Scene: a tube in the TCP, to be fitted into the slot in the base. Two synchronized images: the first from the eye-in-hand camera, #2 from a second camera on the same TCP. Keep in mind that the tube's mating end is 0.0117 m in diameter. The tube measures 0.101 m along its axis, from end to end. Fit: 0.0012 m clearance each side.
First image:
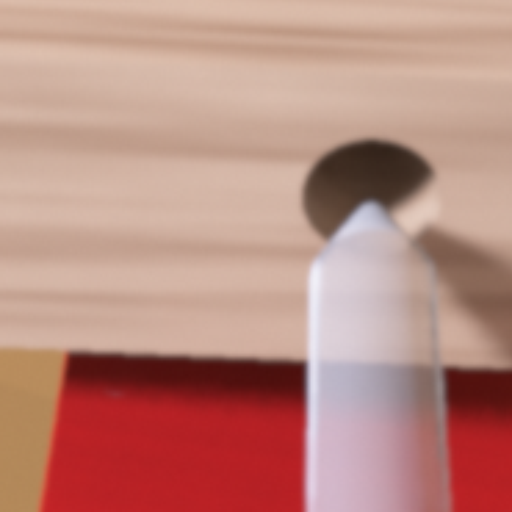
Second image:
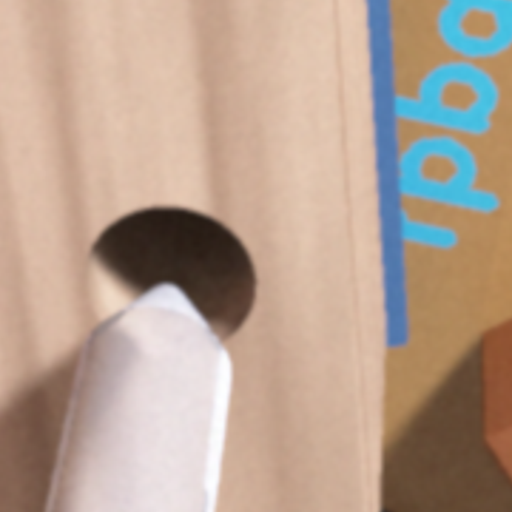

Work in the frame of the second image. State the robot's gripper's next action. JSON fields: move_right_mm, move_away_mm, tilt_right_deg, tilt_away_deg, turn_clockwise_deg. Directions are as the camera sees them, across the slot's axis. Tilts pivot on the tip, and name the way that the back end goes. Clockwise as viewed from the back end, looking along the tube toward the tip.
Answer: {"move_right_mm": 0.1, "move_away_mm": 0.0, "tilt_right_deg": 0, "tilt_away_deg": 0, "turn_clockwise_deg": 0}
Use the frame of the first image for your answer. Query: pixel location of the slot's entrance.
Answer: [371, 197]
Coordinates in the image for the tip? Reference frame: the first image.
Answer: [372, 215]
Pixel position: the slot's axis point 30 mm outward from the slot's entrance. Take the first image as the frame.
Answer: [376, 392]
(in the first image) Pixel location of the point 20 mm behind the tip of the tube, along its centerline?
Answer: [375, 342]
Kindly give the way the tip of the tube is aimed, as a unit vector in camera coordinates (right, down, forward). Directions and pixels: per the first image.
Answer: [-0.02, -0.53, 0.85]
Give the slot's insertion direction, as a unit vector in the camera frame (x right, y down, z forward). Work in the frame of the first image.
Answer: [-0.02, -0.53, 0.85]
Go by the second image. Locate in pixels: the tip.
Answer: [166, 300]
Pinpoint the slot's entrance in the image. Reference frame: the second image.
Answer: [170, 281]
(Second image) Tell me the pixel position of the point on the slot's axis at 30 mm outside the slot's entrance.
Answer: [133, 496]
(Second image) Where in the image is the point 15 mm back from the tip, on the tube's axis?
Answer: [148, 404]
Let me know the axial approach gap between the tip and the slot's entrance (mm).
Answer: 3
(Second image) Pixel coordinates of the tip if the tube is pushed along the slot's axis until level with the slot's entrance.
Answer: [169, 281]
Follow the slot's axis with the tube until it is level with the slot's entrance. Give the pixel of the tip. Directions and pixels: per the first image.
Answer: [371, 198]
